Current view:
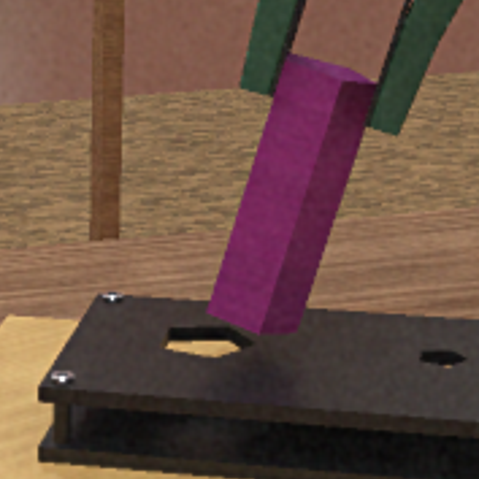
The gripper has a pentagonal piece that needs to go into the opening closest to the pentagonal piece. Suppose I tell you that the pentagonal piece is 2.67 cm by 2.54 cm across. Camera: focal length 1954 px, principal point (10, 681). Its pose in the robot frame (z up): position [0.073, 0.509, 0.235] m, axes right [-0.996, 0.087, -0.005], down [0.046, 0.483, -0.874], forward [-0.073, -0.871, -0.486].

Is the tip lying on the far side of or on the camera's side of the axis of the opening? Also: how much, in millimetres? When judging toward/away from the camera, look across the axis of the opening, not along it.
Hard to tell from this view: probably between 9 mm to the camera's side and 1 mm to the far side. A closer look or another angle would help.
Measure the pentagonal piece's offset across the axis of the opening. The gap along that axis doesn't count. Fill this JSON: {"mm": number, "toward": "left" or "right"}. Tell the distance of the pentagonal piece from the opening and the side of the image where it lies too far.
{"mm": 12, "toward": "right"}
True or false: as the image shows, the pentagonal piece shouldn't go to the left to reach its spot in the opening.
False
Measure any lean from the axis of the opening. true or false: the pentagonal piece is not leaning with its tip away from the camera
true
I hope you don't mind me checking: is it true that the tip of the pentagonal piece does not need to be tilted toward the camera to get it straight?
Yes
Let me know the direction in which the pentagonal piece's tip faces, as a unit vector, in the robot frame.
[0.26, 0.01, -0.97]
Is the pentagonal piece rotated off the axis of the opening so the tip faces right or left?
Left
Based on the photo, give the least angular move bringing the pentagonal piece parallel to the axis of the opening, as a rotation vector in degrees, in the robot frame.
[0, 15, 0]
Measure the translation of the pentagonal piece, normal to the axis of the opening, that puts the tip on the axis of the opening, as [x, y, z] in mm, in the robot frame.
[10.0, -9.0, 0.0]
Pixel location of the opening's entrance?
(205, 340)
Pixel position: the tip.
(248, 318)
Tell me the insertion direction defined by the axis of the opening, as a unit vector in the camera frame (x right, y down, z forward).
[0.00, 0.87, 0.49]
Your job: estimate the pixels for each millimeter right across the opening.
3.5
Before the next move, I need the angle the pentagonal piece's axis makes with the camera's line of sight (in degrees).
76 degrees
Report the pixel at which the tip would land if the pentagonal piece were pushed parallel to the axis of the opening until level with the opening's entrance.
(246, 349)
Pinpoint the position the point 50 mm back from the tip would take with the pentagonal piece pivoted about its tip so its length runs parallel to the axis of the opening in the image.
(258, 136)
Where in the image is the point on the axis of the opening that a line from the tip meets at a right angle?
(207, 308)
